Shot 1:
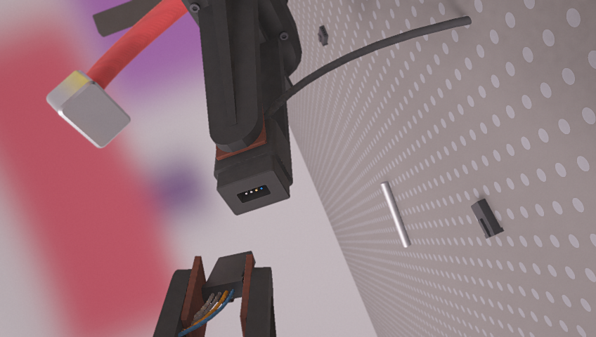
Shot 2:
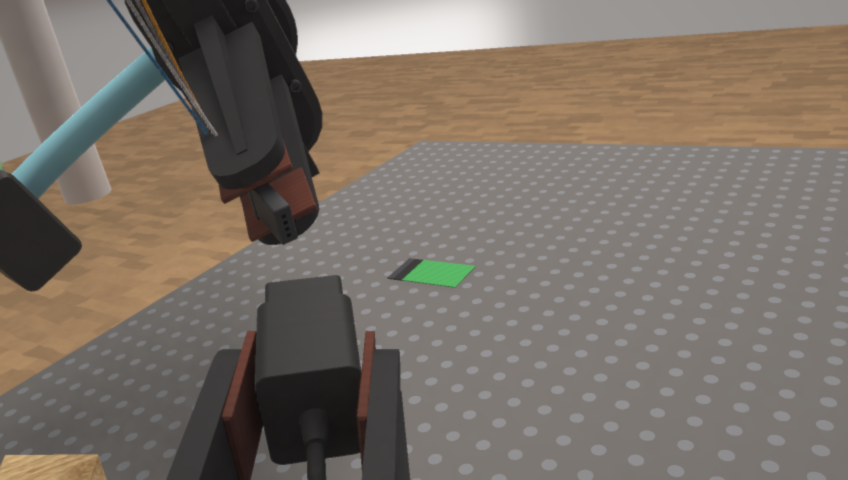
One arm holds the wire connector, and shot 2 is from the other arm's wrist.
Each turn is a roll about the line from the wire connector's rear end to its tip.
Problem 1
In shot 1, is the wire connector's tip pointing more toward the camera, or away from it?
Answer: Away
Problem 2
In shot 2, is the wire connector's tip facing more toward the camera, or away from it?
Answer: Toward
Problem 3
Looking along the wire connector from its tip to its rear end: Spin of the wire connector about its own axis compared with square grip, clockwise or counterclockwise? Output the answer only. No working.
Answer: Clockwise
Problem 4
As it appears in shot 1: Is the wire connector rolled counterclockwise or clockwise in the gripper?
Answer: Counterclockwise
